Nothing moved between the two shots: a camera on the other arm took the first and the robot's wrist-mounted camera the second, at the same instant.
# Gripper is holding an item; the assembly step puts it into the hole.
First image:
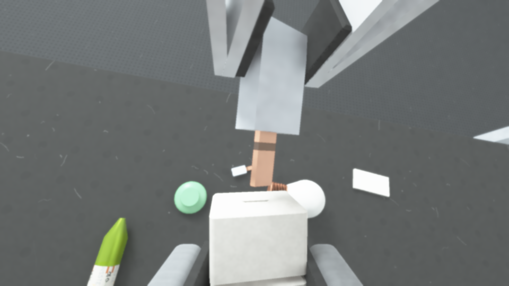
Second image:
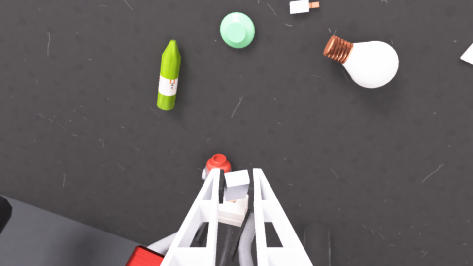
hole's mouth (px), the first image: (255, 200)
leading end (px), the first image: (262, 185)
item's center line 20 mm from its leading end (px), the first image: (271, 94)
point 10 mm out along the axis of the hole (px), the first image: (255, 156)
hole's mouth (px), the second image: (231, 201)
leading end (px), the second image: (232, 200)
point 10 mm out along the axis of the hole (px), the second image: (230, 195)
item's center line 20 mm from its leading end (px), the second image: (235, 188)
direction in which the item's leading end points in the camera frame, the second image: [-0.08, 0.53, 0.84]
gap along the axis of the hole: 3.7 mm
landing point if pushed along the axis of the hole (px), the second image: (232, 203)
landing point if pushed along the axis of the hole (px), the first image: (262, 202)

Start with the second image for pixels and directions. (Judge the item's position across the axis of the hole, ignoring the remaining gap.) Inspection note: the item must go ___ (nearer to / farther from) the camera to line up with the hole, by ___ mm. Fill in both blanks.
Farther from, 1.2 mm

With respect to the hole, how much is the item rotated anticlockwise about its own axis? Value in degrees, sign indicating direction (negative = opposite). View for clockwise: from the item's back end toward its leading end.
+25.0

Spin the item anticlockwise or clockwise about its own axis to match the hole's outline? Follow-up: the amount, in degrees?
clockwise, 25.0 degrees

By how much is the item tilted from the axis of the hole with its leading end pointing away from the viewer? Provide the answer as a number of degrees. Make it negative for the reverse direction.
+1.4
